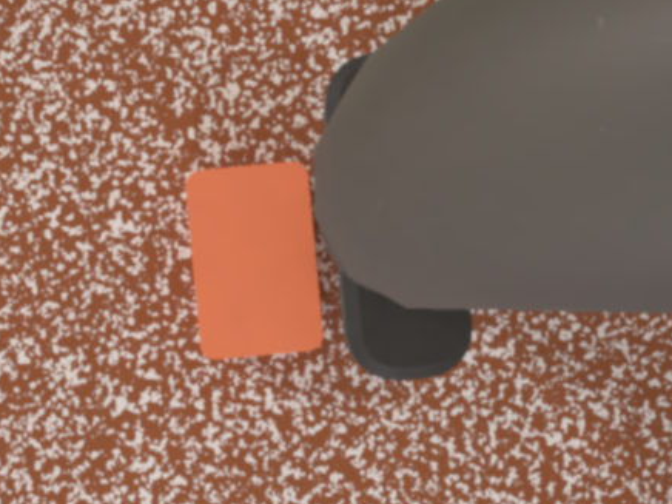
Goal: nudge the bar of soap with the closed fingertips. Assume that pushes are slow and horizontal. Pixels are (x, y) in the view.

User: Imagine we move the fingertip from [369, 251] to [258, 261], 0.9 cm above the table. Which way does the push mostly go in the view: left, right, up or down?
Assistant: left

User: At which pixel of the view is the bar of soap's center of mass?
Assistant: [255, 262]

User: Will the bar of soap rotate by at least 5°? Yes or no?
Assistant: No
